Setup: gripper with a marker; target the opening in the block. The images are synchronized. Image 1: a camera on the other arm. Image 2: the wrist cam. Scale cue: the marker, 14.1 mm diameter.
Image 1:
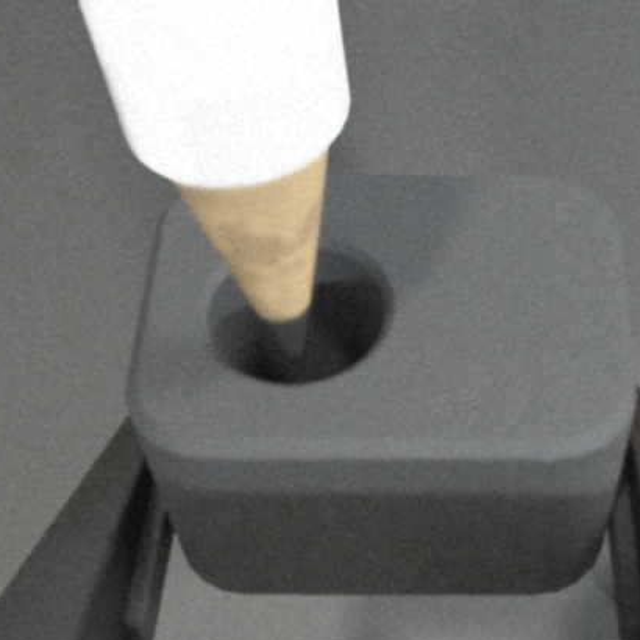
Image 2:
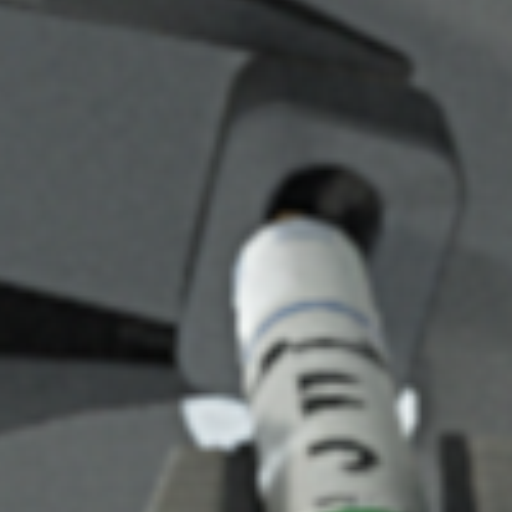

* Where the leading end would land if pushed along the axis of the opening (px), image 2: (288, 214)
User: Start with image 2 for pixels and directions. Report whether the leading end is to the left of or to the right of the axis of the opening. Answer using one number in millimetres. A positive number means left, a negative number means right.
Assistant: 4.5
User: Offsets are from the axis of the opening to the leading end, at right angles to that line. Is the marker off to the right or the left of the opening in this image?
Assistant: The left
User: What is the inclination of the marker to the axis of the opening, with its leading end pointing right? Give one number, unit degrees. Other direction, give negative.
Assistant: -2
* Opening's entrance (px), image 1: (296, 306)
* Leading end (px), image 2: (289, 215)
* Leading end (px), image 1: (293, 349)
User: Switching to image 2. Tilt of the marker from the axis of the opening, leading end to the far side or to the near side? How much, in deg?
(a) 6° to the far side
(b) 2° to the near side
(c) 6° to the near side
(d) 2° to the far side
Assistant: d
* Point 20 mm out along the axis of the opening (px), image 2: (332, 283)
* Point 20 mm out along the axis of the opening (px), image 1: (264, 114)
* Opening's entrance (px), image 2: (326, 222)
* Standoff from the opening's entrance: 0.4 mm
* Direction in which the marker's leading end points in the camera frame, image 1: [0.04, 0.57, 0.82]
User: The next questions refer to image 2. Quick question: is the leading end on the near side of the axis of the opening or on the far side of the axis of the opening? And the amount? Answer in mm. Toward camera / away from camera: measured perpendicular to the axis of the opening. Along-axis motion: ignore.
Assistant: 1.3 mm to the near side
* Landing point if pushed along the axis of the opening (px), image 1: (294, 352)
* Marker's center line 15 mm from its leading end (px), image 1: (260, 210)
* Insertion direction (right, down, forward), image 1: [-0.01, 0.55, 0.84]
